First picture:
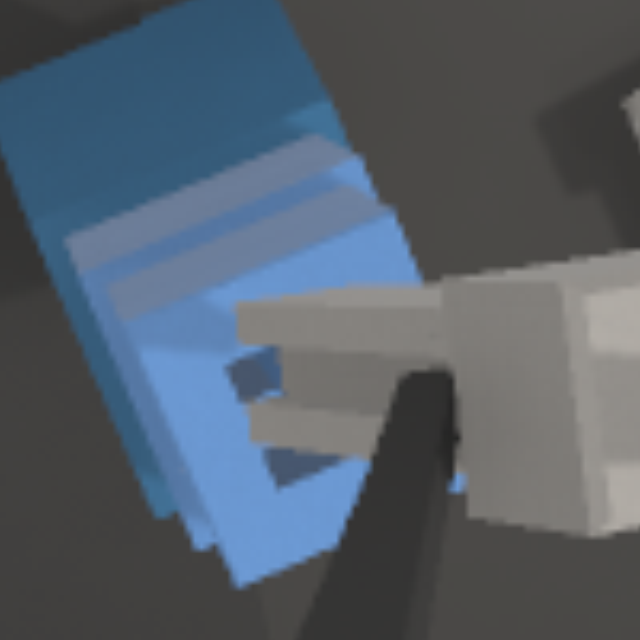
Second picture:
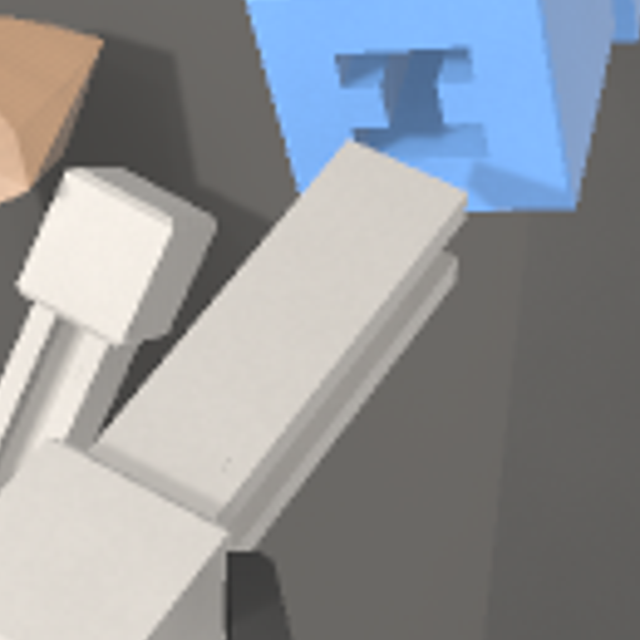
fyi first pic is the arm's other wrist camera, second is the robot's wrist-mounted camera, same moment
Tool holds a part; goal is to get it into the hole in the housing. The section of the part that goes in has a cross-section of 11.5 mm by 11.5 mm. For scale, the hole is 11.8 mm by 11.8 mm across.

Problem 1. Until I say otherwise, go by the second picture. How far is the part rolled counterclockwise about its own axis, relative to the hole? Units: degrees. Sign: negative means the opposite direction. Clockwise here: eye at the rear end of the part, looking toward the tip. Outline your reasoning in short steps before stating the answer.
Across its tip, its midline runs from [344, 185] to [461, 239]
Matched to the hole, that would run from [345, 200] to [460, 224]
So it's rolled about 17° clockwise
Answer: -17

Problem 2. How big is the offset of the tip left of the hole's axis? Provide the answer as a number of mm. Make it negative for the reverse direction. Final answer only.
-1.7

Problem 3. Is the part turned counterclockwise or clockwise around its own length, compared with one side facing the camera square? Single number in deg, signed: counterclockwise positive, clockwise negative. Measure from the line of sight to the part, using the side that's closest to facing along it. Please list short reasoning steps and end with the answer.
Across its tip, its midline runs from [344, 185] to [461, 239]
Square to the camera, that would run from [349, 170] to [454, 253]
So it's rolled about 21° counterclockwise
Answer: 21

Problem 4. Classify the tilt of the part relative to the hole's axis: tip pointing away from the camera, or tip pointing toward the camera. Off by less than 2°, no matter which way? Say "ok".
toward

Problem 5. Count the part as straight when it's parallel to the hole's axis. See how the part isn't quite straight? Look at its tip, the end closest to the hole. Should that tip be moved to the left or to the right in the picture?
Left

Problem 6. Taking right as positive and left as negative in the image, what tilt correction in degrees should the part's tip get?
-18°

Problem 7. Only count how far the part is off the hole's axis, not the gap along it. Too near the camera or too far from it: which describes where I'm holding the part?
Too far from it.

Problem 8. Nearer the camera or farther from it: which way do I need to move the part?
Nearer the camera.

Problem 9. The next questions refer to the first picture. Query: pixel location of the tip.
[306, 363]

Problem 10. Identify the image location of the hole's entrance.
[314, 400]

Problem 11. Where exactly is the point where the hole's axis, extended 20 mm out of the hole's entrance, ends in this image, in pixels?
[347, 442]

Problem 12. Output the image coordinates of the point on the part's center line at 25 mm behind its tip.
[448, 373]

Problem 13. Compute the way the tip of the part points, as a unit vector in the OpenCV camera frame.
[-0.55, 0.09, 0.83]

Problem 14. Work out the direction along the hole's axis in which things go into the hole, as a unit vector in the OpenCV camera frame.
[-0.27, -0.02, 0.96]

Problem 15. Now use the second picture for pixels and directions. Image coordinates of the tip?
[402, 212]

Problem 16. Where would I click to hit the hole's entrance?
[412, 106]

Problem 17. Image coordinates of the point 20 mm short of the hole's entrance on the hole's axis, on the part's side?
[365, 263]

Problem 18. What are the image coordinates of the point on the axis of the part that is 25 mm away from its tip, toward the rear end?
[247, 406]

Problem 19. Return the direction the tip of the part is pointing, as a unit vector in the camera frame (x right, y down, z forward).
[0.56, -0.70, 0.45]

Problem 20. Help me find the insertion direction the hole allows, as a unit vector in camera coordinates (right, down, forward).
[0.28, -0.76, 0.59]

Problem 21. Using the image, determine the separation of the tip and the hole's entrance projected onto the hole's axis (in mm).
8.3 mm

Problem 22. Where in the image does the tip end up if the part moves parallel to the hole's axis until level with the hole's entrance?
[420, 149]

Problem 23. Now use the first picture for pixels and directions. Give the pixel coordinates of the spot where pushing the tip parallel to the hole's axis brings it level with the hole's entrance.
[293, 348]

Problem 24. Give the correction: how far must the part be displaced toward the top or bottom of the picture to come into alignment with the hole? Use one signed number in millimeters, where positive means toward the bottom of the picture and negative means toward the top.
+4.6 mm

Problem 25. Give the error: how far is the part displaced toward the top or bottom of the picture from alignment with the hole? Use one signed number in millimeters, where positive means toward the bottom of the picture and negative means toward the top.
-4.6 mm
